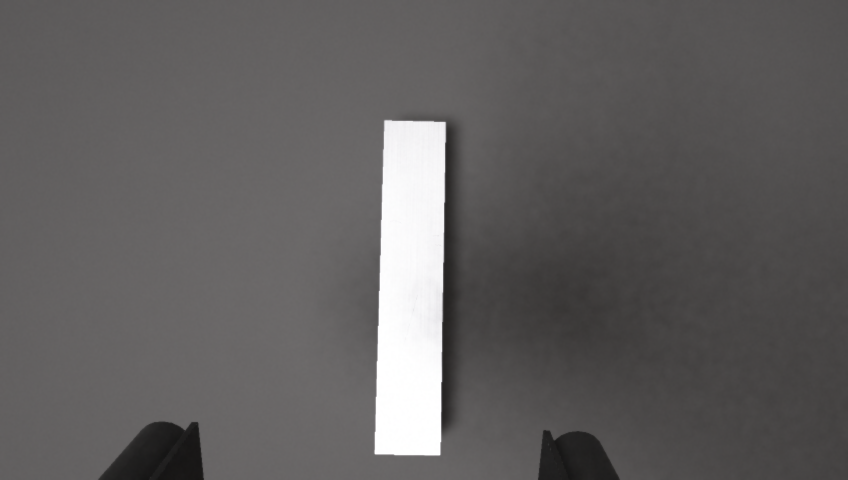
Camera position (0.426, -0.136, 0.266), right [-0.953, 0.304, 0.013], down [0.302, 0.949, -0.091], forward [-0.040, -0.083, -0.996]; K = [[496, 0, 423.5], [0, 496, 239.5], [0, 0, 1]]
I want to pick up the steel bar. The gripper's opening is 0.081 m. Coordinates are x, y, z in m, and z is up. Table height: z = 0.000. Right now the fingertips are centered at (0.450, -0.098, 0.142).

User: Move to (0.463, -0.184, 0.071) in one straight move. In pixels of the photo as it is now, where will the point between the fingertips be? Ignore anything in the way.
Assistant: (293, 197)

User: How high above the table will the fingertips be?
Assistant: 0.071 m

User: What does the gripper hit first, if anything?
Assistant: Nothing

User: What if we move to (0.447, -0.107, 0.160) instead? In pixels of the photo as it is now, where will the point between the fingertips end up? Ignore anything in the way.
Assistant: (366, 453)
